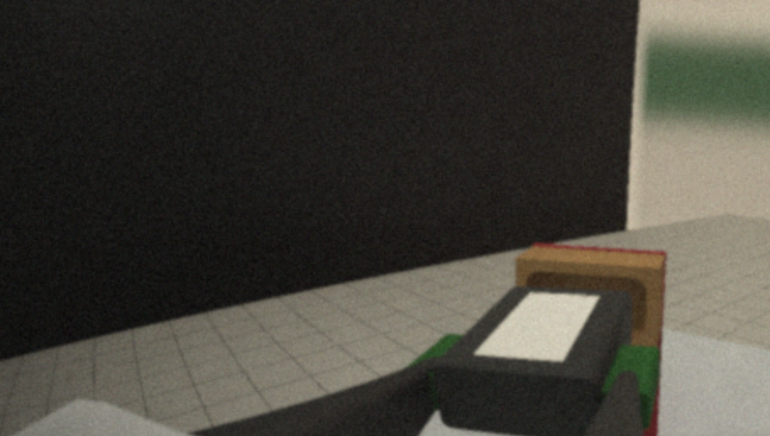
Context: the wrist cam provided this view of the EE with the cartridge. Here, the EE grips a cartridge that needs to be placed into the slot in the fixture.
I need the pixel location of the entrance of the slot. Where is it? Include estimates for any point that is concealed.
(584,305)
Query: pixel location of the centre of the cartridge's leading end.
(570,314)
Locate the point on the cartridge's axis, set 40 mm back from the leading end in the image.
(522,389)
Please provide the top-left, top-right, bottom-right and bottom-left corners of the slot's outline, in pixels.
(525,270), (647,278), (645,340), (526,330)
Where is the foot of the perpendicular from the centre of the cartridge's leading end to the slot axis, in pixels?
(567,329)
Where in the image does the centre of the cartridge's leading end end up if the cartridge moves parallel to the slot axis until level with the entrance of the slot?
(587,292)
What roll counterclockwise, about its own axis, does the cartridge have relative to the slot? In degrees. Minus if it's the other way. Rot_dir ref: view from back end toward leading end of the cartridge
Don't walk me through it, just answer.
2
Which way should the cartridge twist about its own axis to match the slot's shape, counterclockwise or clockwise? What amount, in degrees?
Clockwise, 2°
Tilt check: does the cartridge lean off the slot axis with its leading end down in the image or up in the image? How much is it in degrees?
Up, 3°
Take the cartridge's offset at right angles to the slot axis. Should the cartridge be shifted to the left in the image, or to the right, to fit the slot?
It should be shifted to the left.
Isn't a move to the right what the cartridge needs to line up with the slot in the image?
No
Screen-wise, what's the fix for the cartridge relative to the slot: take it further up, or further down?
Take it further down on the screen.
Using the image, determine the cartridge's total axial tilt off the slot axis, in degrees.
3°
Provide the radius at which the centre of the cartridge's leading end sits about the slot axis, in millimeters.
4.1 mm
